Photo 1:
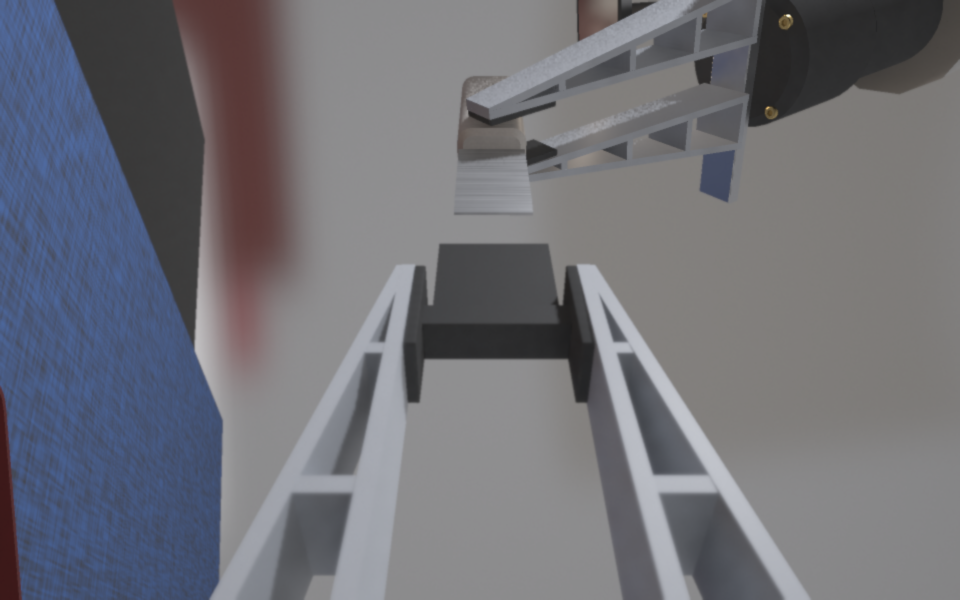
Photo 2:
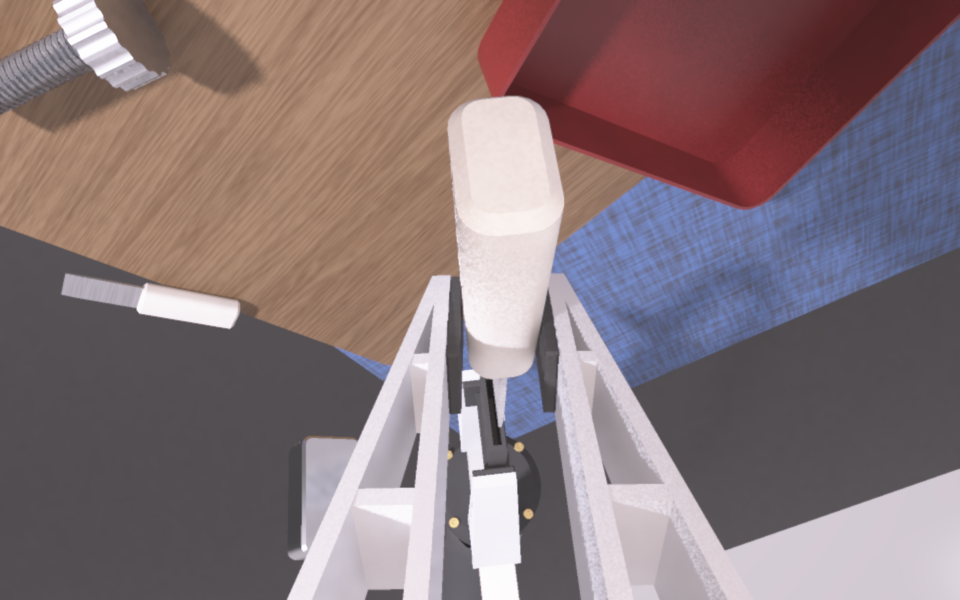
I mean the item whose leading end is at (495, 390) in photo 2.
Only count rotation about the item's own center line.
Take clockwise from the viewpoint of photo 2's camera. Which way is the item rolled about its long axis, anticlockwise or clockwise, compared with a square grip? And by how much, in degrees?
anticlockwise, 6 deg
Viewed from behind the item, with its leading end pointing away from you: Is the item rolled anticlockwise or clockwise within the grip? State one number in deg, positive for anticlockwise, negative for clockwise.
6
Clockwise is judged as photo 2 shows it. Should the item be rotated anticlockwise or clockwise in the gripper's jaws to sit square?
clockwise
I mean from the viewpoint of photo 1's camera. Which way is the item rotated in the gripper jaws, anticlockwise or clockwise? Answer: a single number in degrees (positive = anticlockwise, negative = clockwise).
-6
